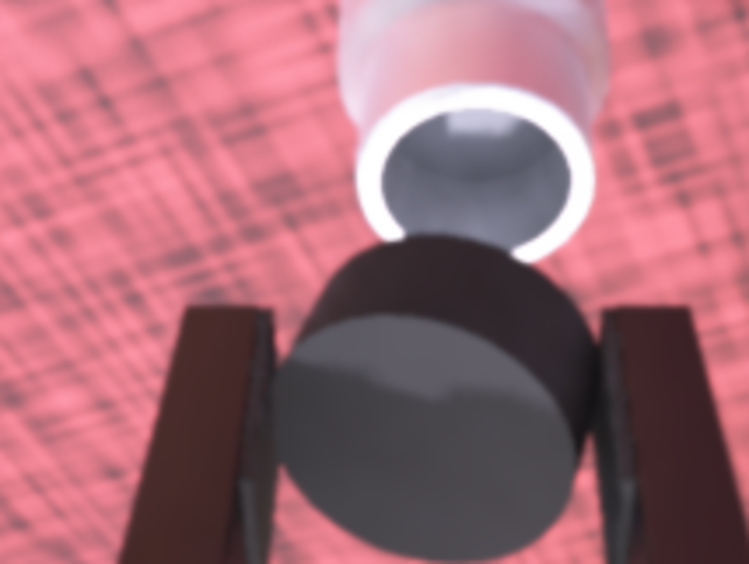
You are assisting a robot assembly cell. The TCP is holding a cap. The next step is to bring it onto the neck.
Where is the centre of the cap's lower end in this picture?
(455, 359)

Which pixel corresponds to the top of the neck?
(475, 185)

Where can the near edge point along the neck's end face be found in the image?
(475, 90)

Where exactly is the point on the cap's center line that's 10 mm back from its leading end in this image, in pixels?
(430, 420)

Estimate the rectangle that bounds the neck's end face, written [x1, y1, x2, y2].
[361, 90, 590, 270]

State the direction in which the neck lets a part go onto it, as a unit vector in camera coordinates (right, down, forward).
[0.01, -0.74, 0.67]

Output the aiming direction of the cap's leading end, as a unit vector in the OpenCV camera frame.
[0.26, -0.62, 0.74]

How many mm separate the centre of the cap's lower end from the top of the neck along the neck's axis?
23.2 mm

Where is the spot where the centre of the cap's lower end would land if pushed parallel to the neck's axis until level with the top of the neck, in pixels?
(455, 211)

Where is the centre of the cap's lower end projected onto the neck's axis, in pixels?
(477, 333)

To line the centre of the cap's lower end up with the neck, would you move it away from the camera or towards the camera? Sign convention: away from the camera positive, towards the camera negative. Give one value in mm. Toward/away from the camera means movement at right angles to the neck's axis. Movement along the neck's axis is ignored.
-3.7

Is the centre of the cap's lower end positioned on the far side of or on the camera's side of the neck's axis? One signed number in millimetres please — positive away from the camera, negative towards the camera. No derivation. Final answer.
3.7

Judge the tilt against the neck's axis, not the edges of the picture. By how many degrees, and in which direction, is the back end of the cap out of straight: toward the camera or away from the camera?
8°, toward the camera
